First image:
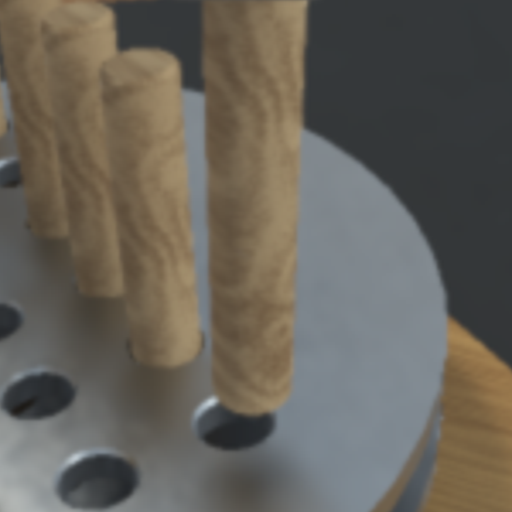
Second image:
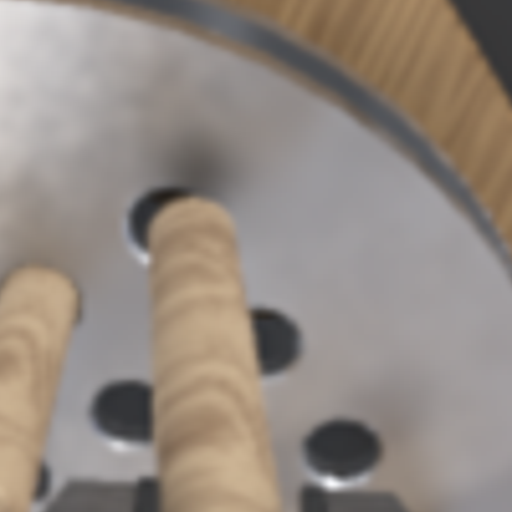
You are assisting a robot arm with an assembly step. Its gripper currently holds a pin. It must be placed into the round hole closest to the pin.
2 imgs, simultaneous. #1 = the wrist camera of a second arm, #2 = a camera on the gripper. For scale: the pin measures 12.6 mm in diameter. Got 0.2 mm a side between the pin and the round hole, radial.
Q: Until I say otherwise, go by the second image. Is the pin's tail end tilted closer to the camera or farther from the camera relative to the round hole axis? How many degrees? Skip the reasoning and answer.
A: 3° closer

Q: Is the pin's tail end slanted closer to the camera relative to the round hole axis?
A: Yes

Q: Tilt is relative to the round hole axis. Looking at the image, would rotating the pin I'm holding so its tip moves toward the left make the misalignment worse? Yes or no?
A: Yes

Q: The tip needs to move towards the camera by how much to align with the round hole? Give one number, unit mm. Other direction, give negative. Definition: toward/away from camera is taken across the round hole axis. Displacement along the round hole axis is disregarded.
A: -4.2

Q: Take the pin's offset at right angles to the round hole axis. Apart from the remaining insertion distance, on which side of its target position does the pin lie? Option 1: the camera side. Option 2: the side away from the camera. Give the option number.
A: 1

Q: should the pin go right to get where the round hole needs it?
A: no

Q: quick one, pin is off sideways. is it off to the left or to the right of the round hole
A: to the right
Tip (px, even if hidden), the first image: (252,389)
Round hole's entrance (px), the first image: (234,421)
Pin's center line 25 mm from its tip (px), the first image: (252,268)
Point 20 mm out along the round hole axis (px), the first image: (227,325)
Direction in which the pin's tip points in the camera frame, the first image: [-0.06, 0.61, 0.79]
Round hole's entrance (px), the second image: (169,227)
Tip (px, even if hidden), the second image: (191,236)
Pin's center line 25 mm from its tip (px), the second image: (199,316)
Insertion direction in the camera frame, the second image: [-0.04, -0.49, 0.87]
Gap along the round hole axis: 10.3 mm
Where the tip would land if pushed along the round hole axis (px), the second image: (195,205)
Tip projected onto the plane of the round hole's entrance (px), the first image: (255,437)
